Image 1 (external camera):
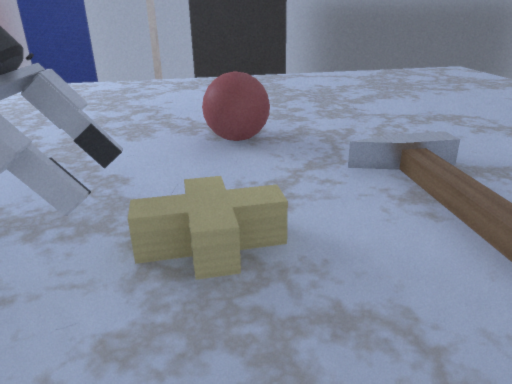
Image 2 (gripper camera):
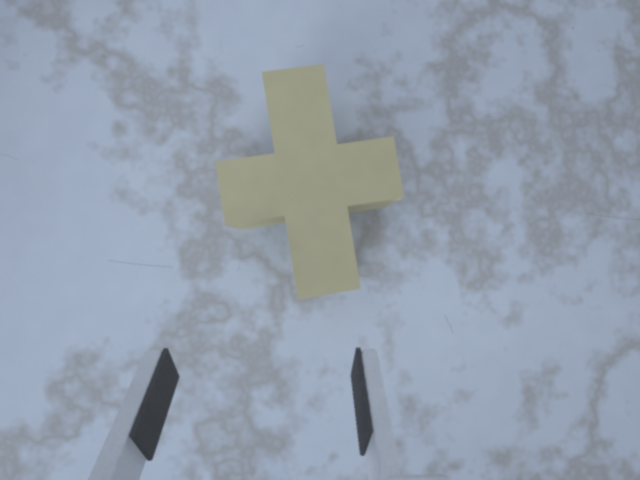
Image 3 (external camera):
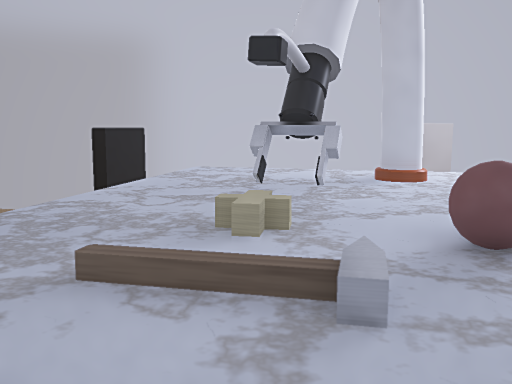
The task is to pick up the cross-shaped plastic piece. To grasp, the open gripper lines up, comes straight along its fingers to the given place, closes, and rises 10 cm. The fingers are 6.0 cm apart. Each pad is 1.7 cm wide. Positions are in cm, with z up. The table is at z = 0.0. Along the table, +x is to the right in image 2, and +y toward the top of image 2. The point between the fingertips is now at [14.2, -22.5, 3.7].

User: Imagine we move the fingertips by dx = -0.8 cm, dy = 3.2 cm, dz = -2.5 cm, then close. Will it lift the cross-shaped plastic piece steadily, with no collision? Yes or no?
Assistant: No

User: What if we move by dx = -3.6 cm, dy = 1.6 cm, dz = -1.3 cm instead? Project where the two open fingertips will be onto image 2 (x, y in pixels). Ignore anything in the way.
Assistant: [88, 308] and [252, 308]

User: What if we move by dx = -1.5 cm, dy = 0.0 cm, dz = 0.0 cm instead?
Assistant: [126, 363] and [307, 362]

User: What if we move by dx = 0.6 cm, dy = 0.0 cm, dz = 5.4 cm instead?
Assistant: [81, 472] and [432, 463]

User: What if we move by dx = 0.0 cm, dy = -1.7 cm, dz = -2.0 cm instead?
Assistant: [194, 387] and [344, 385]
